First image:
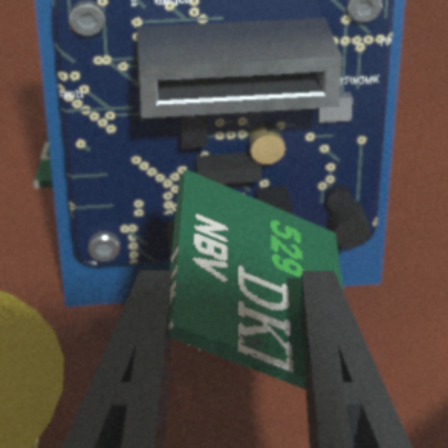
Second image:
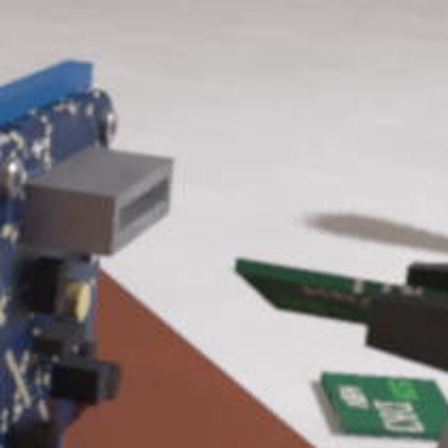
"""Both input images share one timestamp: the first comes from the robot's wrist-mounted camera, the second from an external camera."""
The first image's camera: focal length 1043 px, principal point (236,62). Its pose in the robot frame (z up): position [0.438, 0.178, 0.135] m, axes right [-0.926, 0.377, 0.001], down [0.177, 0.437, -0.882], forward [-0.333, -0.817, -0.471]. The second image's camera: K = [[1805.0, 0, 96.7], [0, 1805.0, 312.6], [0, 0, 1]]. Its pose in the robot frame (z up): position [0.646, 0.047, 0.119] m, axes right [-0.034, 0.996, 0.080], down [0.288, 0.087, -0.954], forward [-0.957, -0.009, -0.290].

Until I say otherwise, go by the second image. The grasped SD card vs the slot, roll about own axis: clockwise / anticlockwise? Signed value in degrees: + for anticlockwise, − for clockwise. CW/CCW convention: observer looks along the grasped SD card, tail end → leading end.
-27
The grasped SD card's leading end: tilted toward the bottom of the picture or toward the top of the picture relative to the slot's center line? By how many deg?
1° up
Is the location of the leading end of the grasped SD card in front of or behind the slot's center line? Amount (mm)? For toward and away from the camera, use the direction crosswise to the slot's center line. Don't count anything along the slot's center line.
2.7 mm behind
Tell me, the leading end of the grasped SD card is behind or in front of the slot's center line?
behind
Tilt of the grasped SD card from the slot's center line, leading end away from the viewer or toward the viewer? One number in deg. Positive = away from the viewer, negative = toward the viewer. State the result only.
6
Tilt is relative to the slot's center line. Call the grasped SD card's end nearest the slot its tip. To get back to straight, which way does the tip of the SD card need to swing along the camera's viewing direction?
Toward the camera
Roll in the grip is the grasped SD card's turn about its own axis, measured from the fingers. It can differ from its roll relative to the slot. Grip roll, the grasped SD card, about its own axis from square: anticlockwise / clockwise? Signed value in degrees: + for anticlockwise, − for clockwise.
-27
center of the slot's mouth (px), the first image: (241,87)
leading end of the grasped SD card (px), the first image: (257,206)
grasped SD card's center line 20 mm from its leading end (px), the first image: (260,298)
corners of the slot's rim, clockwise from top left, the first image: (157,81), (324,72), (323,93), (158,102)
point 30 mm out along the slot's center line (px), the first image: (268,202)
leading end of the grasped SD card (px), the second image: (255,284)
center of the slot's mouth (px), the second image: (144,205)
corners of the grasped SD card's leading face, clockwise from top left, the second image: (235,256), (277,296), (274,309), (232,271)
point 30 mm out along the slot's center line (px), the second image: (343,236)
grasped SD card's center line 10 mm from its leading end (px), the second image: (320,295)
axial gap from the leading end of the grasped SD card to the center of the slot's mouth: 17.9 mm
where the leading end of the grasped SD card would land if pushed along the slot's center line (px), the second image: (139,265)
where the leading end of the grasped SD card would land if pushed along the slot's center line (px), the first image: (243,139)
